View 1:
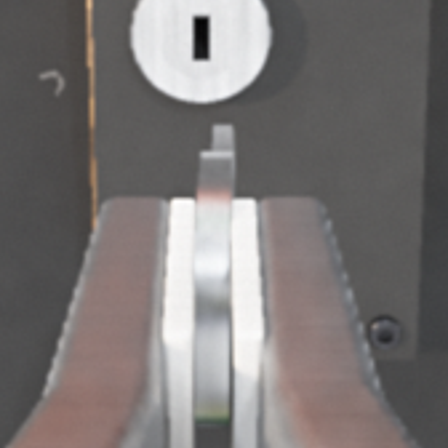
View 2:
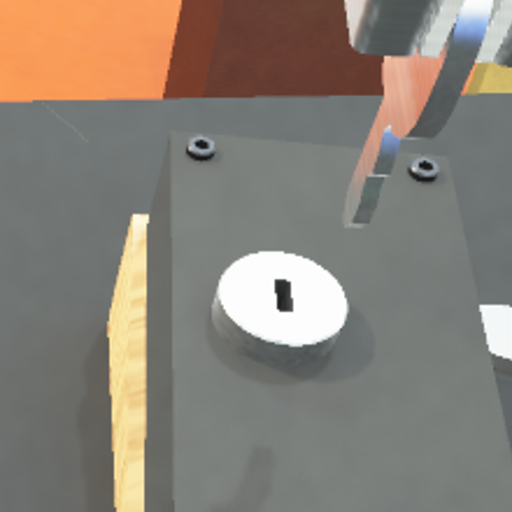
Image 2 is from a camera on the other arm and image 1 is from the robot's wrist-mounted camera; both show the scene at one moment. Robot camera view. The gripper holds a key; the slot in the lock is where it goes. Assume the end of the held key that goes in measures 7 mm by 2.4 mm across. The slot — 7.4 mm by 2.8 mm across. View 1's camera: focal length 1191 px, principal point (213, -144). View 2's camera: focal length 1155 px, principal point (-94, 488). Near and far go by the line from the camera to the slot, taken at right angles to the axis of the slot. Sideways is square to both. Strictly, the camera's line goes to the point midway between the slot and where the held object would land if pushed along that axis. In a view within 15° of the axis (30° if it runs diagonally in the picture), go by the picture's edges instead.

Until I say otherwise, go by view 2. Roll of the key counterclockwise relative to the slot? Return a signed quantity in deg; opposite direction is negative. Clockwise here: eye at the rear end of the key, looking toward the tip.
0

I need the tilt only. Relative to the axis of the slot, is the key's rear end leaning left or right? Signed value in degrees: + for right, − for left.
-1

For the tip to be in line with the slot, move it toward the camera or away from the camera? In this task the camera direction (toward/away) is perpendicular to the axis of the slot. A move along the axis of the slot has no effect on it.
away

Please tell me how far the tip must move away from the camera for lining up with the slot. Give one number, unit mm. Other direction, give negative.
4.6

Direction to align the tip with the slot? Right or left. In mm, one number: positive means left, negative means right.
5.1

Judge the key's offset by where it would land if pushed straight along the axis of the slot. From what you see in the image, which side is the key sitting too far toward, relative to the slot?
The right

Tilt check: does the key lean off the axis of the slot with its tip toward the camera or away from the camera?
away

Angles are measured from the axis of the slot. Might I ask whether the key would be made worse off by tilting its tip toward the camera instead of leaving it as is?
No

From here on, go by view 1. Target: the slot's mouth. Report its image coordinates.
(201, 38)

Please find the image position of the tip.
(223, 139)

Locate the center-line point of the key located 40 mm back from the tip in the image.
(213, 321)

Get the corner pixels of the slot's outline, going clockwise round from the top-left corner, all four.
(191, 14), (210, 14), (210, 61), (191, 61)

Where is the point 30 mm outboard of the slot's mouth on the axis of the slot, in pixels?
(198, 122)

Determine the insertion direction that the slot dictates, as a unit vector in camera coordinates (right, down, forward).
[0.00, -0.21, 0.98]

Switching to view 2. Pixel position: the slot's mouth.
(283, 295)

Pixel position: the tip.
(351, 222)

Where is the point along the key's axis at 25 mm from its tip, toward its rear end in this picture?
(411, 78)

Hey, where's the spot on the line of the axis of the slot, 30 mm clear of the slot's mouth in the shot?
(343, 149)

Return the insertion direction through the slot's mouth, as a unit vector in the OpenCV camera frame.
[-0.02, 0.56, 0.83]

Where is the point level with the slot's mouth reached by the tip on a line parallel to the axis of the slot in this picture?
(306, 324)

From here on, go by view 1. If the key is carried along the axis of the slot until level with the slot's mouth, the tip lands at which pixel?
(222, 75)

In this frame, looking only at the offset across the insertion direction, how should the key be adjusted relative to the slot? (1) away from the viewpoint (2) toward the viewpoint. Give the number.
2

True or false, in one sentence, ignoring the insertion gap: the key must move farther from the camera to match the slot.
False, it must not move farther from the camera.

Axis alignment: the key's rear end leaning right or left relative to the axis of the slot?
left

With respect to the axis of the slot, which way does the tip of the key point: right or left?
right
